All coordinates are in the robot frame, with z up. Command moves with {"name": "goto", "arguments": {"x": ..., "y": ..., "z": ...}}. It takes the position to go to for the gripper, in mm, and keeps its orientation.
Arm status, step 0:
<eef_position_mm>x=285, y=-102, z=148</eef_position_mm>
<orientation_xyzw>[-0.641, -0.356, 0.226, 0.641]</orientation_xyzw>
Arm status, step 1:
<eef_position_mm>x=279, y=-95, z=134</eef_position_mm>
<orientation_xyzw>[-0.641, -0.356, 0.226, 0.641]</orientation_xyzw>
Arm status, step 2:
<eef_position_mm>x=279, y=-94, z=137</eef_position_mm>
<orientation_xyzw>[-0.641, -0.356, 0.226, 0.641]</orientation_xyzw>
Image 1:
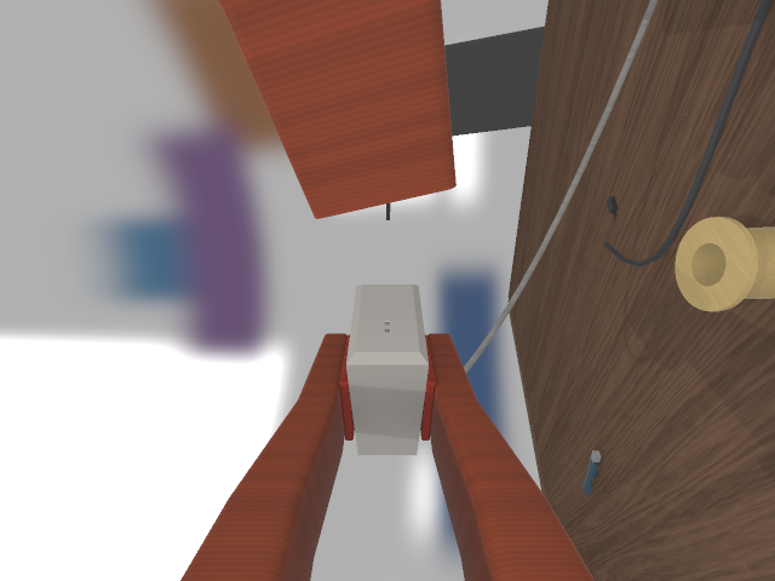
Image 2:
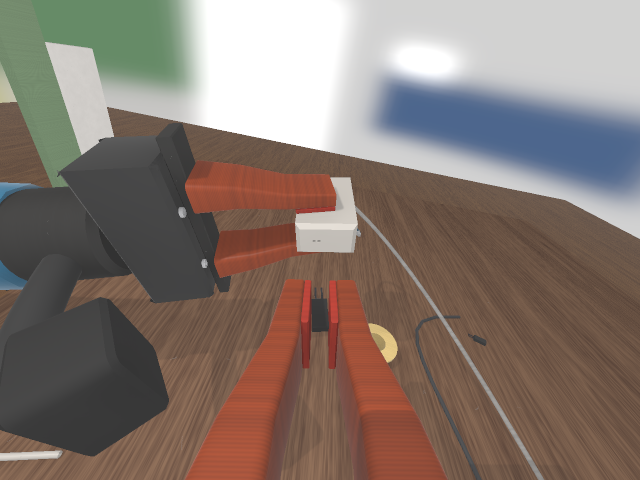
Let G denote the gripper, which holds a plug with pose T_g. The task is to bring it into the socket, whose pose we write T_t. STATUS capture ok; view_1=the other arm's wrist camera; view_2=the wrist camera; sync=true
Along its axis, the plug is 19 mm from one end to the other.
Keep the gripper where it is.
{"name": "goto", "arguments": {"x": 279, "y": -94, "z": 137}}

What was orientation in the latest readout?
[-0.641, -0.356, 0.226, 0.641]
